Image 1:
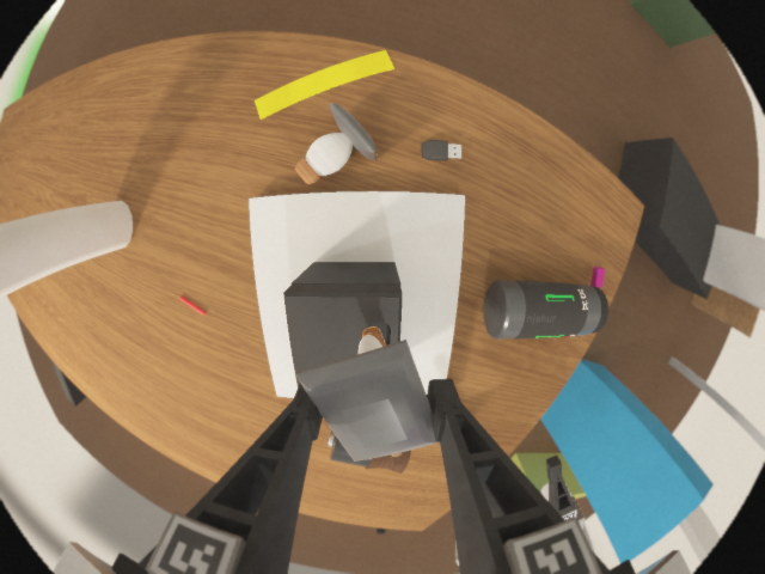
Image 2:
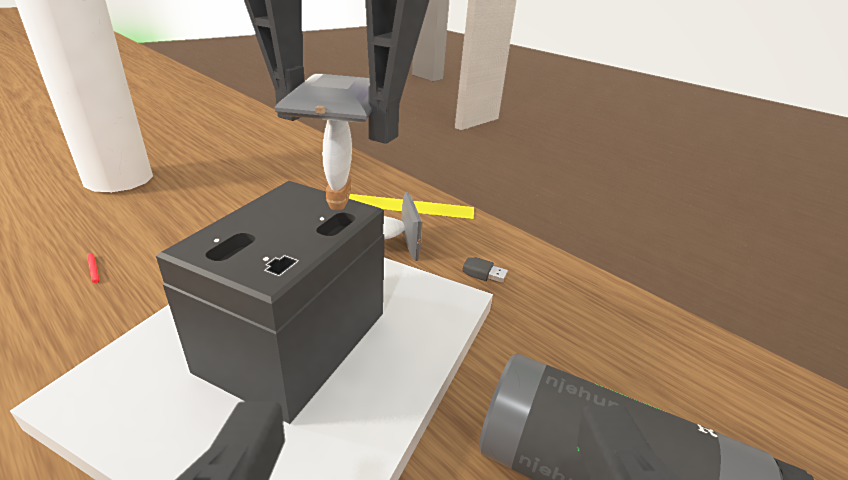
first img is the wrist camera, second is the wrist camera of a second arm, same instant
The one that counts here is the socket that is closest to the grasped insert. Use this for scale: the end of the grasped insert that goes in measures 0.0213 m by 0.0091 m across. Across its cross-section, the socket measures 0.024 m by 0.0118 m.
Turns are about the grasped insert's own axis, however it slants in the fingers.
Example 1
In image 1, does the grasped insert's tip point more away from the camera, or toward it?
away
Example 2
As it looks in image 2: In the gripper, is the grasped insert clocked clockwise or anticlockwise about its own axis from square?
anticlockwise
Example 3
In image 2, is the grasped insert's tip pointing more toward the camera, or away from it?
away
